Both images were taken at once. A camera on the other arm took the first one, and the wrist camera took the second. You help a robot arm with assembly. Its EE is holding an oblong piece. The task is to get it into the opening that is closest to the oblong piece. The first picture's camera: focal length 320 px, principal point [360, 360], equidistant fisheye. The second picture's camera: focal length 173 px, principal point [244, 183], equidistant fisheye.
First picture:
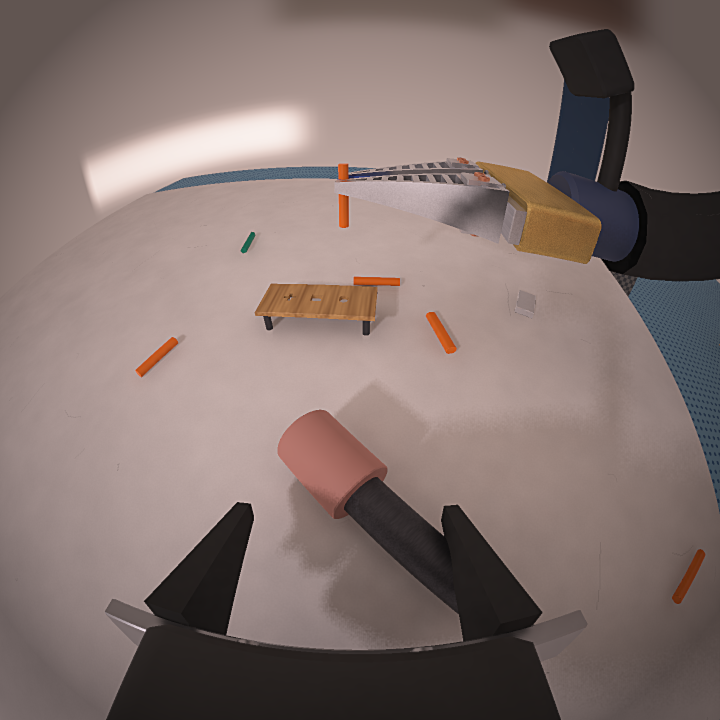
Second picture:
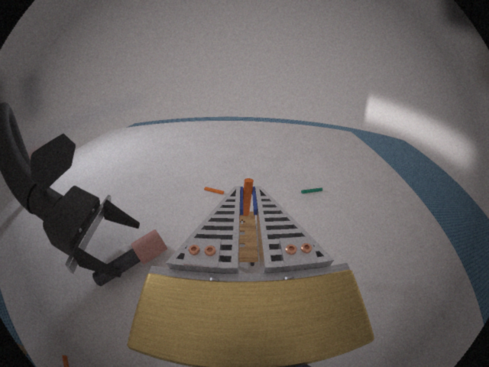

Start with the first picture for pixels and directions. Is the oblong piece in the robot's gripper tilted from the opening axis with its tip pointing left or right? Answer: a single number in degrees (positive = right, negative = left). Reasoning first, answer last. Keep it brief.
Tip at [344, 226]
30 mm back along its center line: [343, 175]
If it were straight, that would be at [342, 176]
The difference has a component of 0.7 px right
At about 1.86 px/mm, that's 0.7 / 1.86 = 0.4 mm
Its top leans asin(0.4 / 30) = 1° that way, so its tip points left
Answer: -1
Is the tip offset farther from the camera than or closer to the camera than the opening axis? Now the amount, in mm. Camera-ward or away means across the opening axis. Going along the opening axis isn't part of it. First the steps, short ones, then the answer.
The first picture: tip at [344, 226], opening at [343, 298]
The second picture: tip at [245, 213], opening at [242, 244]
Let g be the gap along the axis, d the offset away from the first picture's camera, and s the offset to the right in the first picture
s ≈ 1.6 mm
In the first picture it looks 42.6 mm out along the axis: 0.83 g + 0.56 d = 42.6
In the second picture it looks 3.8 mm across the axis (right is positive): 0.99 d + 0.12 s = 3.8
Solving: g = 48.9 mm, d = 3.6 mm
Answer: farther, 3.6 mm
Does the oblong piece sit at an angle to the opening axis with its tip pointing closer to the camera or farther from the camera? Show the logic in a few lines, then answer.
If it were straight, the oblong piece would be seen about 69° from end-on
It's seen about 74° from end-on
Its top leans 74 - 69 = 5° farther from the camera, so its tip points closer to the camera
Answer: closer
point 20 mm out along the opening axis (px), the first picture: [342, 272]
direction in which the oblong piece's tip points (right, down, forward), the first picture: [-0.01, 0.76, 0.65]
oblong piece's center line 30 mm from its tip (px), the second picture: [248, 187]
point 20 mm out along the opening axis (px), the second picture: [241, 233]
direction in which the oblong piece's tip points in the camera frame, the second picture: [-0.08, 0.83, 0.55]
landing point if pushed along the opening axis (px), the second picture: [245, 245]
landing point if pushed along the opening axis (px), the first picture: [346, 295]
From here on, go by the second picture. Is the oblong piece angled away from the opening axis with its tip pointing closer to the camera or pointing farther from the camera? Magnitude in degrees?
0°
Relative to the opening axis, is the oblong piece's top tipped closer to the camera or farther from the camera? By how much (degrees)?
0°
